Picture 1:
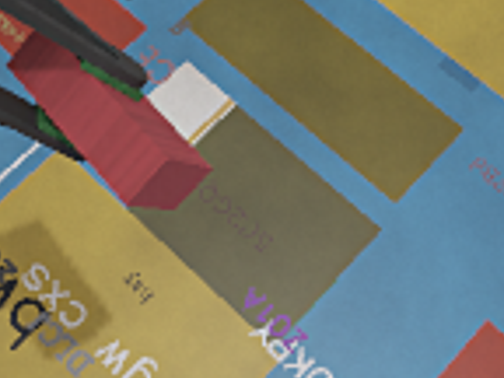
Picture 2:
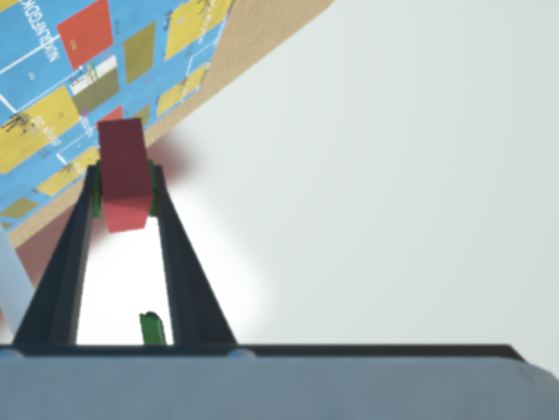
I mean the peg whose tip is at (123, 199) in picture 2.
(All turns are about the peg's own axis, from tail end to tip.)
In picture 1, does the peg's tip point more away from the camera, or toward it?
Toward

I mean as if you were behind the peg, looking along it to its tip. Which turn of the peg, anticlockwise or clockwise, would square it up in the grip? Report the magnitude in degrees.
6 deg clockwise

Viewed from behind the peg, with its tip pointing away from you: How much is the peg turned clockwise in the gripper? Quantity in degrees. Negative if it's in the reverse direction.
-6

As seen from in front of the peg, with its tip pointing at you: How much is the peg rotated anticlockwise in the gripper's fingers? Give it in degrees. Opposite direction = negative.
-6

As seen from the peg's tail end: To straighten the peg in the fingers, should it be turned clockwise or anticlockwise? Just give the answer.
Clockwise
